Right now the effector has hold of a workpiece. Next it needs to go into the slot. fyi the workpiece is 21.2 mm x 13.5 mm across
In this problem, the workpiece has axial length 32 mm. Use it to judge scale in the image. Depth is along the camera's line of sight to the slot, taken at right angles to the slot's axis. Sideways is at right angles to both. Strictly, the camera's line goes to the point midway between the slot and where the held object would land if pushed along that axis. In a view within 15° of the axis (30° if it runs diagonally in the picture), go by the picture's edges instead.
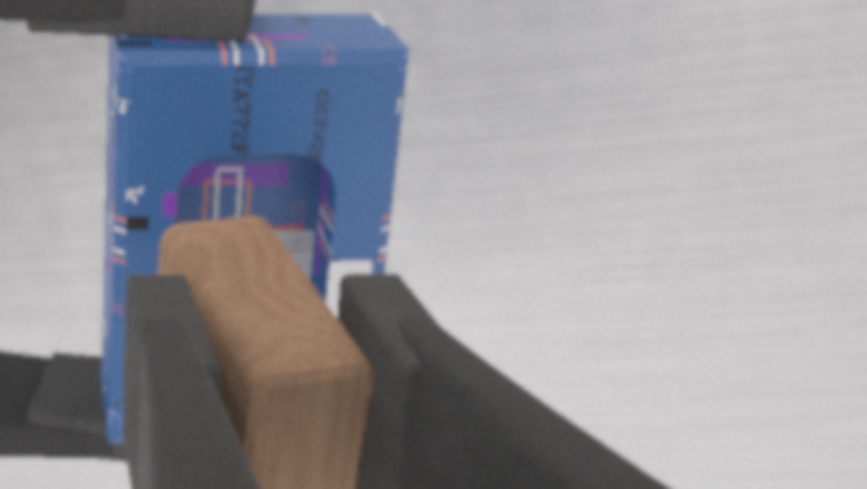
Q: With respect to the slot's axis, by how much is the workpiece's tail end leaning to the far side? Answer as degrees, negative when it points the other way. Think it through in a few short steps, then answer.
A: If it were straight, the workpiece would be seen about 26° from end-on
It's seen about 39° from end-on
Its tail end leans 39 - 26 = 13° to the far side, so its leading end points to the near side
Answer: 13

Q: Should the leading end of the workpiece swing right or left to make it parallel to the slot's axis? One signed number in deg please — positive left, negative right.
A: -9

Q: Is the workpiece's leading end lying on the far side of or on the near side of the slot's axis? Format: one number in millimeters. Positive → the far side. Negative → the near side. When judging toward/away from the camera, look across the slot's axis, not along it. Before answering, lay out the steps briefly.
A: Leading end at (207, 291), slot at (252, 255)
Gap along the axis ≈ 15.3 mm
Pushed straight in, it lands at (192, 242)
Its miss has a component of 31.3 px to the near side
Scale that way ≈ 6.96 px/mm
Offset = 31.3 / 6.96 = 4.5 mm
Answer: -4.5

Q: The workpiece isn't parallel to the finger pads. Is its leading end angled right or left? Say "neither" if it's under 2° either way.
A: left

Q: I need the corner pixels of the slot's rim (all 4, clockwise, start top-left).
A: (178, 154), (340, 153), (321, 351), (170, 351)

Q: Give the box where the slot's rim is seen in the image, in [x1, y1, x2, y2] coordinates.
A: [170, 153, 340, 351]

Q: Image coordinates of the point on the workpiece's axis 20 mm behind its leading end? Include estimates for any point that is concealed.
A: (266, 389)

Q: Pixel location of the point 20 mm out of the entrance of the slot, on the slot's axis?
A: (277, 322)
